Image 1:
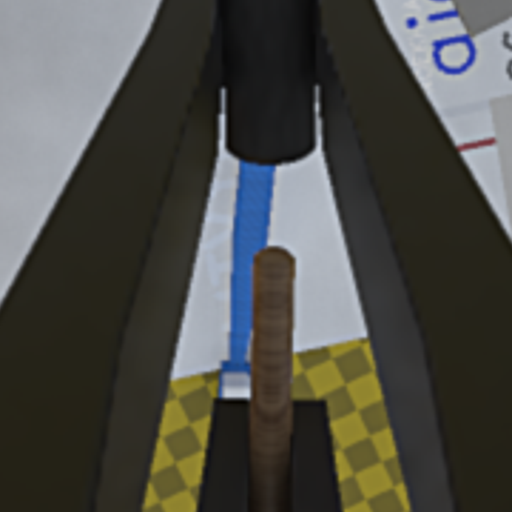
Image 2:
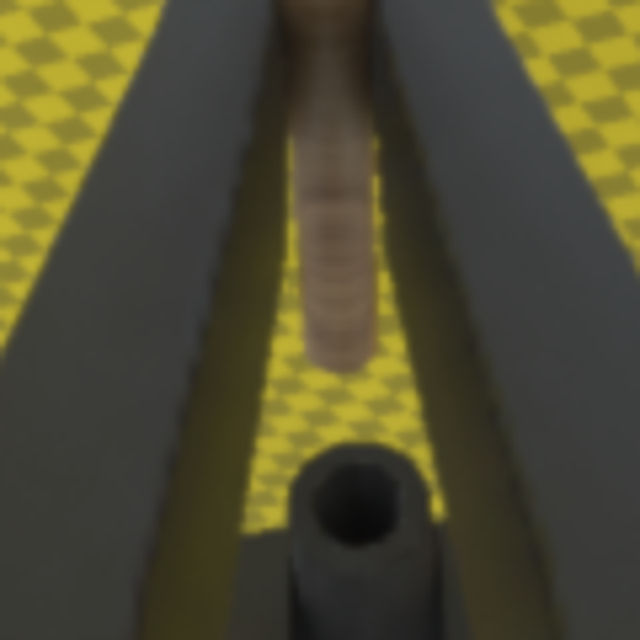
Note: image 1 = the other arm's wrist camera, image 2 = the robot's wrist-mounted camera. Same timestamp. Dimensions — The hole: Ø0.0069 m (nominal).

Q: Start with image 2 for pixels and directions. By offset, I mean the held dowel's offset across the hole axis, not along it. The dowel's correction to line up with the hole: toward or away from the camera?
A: Toward
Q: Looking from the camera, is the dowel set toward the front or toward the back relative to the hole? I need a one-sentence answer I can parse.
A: It is set toward the back.
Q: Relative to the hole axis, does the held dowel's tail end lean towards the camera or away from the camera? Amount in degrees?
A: 1° away
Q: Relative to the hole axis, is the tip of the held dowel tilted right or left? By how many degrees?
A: 3° left
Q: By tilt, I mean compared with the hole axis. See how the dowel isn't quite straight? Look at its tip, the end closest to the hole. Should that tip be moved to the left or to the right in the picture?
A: Right
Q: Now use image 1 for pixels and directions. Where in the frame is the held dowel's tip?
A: (274, 254)
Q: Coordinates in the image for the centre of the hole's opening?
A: (271, 147)
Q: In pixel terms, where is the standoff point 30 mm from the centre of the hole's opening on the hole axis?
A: (276, 370)
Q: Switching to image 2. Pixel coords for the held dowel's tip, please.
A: (341, 346)
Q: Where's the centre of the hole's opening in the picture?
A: (358, 503)
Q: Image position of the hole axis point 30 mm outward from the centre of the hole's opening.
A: (330, 285)
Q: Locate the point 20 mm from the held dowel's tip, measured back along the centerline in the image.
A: (333, 177)
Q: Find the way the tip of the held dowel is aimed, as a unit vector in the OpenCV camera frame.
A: [0.04, 0.73, 0.69]
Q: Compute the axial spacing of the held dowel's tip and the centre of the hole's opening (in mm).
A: 16.1
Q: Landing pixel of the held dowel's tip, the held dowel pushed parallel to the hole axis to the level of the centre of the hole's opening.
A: (355, 458)
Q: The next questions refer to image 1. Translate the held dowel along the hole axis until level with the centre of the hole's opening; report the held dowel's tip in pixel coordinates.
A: (271, 135)
